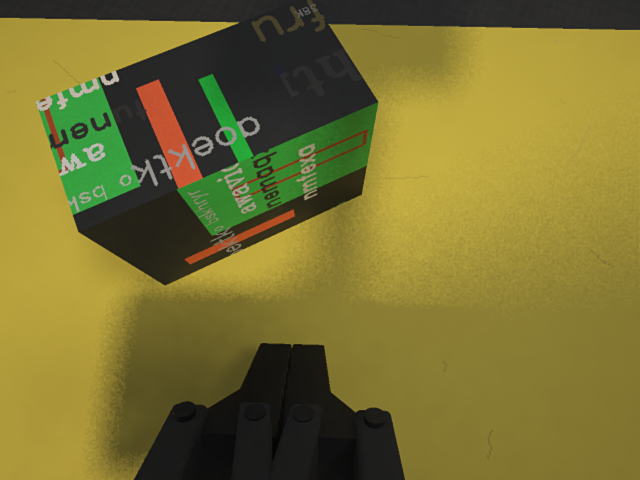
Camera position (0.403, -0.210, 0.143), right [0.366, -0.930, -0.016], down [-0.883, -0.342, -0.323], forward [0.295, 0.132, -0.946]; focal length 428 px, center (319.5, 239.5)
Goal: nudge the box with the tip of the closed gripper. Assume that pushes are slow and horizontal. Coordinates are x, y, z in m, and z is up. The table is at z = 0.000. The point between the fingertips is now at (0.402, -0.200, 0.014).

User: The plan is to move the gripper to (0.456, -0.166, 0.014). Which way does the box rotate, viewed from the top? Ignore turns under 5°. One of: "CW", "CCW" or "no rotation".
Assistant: CCW
